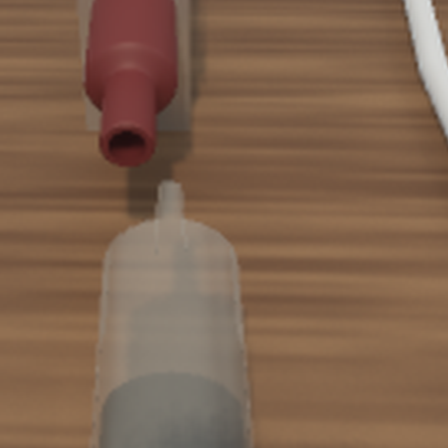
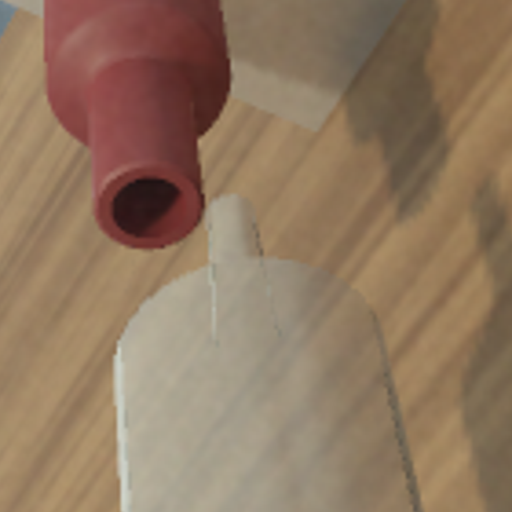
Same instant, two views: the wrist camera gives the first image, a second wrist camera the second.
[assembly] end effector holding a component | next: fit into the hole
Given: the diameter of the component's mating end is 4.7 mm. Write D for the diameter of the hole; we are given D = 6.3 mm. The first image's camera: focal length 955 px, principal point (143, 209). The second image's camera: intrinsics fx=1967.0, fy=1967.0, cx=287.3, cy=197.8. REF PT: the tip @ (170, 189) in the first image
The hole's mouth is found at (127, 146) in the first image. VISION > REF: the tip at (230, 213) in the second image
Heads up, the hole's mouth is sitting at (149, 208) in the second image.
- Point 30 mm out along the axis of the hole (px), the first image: (120, 274)
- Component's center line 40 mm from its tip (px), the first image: (171, 387)
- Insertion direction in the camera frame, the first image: [0.02, -0.65, 0.76]
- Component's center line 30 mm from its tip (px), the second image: (267, 481)
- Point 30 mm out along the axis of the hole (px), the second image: (169, 459)
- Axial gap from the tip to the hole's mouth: 7 mm
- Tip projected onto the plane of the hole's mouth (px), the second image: (223, 160)
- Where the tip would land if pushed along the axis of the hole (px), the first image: (169, 161)
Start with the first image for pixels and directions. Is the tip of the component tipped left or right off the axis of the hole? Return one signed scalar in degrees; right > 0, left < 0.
0
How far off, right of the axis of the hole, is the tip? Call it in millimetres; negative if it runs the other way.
+7
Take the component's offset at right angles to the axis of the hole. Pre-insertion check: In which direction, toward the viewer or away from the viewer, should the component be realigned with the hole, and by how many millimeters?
Toward the viewer, 3 mm
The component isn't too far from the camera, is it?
Yes, it is.
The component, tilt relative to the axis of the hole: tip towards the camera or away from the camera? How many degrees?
0 degrees
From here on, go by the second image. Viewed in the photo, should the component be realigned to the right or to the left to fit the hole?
Left
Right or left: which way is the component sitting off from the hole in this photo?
right
